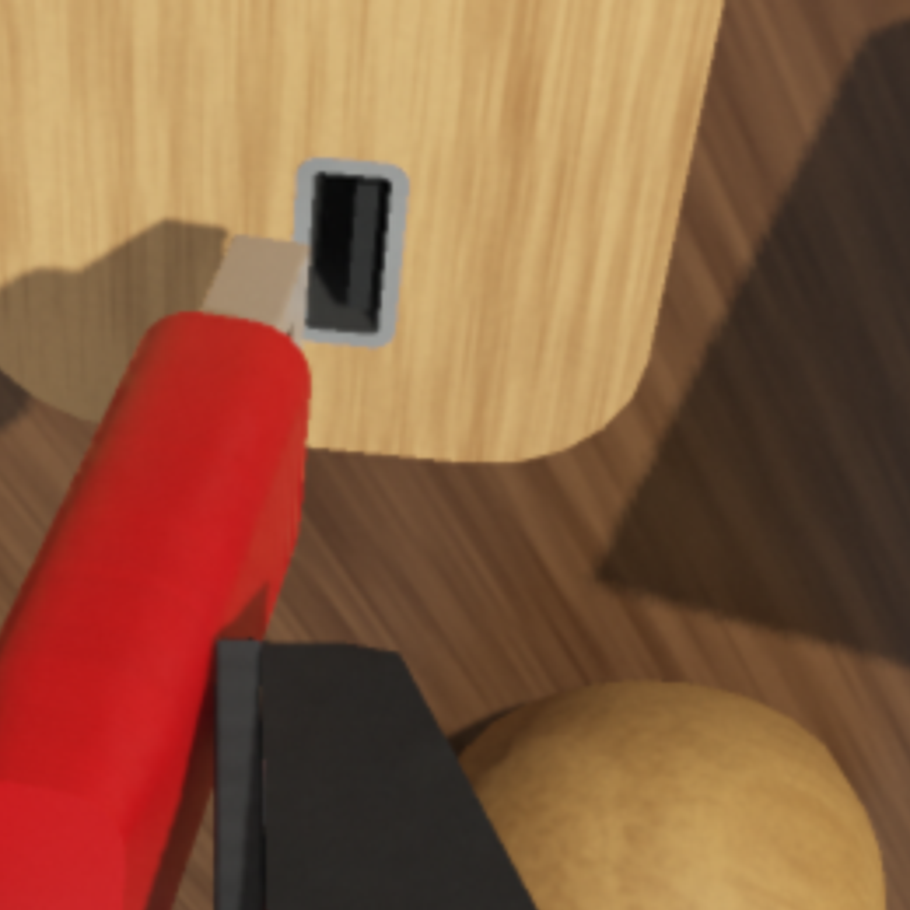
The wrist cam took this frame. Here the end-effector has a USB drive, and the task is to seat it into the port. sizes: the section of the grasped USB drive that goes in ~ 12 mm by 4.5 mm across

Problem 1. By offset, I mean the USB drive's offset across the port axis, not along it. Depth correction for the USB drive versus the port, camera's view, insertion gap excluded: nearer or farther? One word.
farther
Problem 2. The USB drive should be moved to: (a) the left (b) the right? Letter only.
b
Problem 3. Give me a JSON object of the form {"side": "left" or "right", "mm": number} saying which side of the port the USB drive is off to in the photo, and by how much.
{"side": "left", "mm": 4.1}
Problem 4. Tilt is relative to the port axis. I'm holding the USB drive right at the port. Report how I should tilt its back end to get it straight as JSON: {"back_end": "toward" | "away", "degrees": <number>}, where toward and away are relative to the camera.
{"back_end": "away", "degrees": 10.0}
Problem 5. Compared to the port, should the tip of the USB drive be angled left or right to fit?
Left.
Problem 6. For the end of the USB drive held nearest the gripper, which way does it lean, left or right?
left
